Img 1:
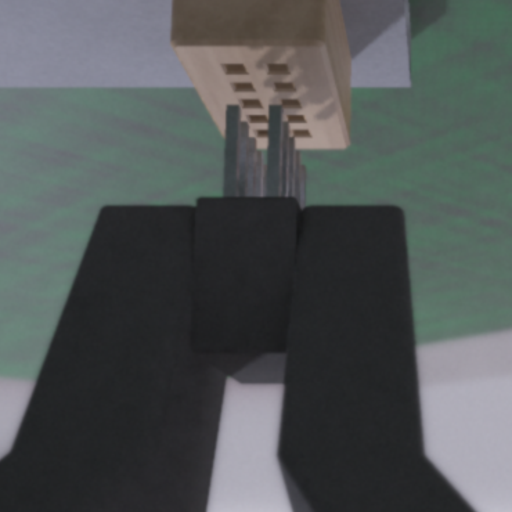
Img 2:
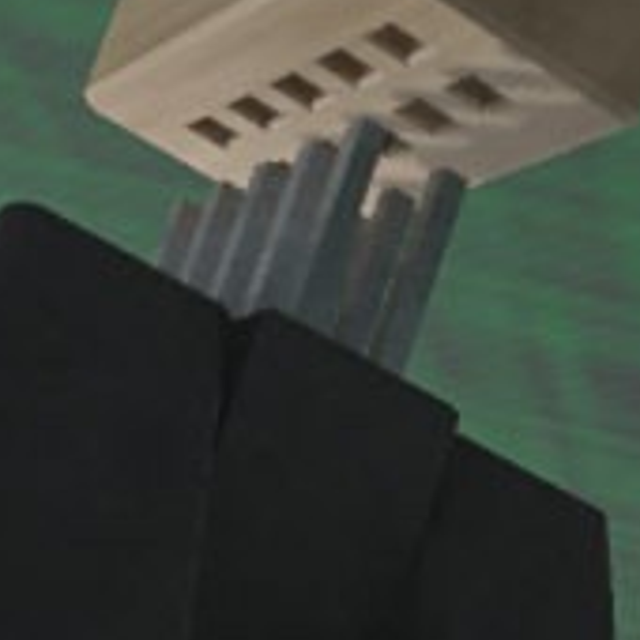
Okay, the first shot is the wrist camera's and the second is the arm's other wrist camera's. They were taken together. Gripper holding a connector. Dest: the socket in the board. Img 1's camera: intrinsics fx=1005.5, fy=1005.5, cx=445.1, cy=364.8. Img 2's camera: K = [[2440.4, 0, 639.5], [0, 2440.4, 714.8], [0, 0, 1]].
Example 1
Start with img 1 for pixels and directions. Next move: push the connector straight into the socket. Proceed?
Yes. It's lined up and straight, so slide it straight in.
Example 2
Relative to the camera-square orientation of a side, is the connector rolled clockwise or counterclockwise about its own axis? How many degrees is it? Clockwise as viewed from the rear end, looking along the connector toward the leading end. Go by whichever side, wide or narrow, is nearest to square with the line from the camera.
Counterclockwise, 10.4°
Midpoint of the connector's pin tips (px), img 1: (269, 138)
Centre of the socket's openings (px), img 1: (270, 103)
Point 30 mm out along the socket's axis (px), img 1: (260, 436)
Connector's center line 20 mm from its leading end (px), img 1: (263, 358)
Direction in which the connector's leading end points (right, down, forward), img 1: [0.00, -0.99, 0.16]
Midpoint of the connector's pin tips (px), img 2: (312, 192)
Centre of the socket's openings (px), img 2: (341, 115)
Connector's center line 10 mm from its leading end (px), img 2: (226, 433)
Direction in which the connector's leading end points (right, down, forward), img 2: [0.28, -0.93, 0.24]
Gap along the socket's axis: 3.3 mm
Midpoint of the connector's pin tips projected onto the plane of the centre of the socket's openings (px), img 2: (340, 116)
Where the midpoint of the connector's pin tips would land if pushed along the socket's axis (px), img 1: (270, 104)
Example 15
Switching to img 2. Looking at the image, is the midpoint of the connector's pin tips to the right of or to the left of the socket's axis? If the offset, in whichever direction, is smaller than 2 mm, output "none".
none
